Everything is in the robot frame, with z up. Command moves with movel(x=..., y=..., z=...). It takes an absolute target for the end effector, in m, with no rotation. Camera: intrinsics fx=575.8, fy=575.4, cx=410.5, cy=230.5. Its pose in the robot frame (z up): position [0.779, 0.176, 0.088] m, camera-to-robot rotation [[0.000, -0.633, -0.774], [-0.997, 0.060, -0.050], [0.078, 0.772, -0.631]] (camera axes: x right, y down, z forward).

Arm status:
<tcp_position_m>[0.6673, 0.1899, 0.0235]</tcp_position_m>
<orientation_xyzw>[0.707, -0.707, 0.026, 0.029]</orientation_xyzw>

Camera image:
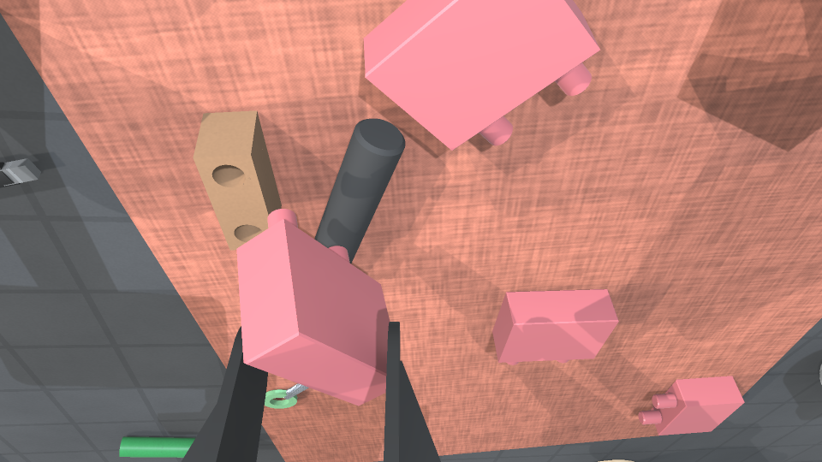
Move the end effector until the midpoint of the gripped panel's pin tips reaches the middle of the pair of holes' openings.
movel(x=0.6765, y=0.2055, z=0.0209)

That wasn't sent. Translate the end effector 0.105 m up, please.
movel(x=0.6673, y=0.1899, z=0.1285)
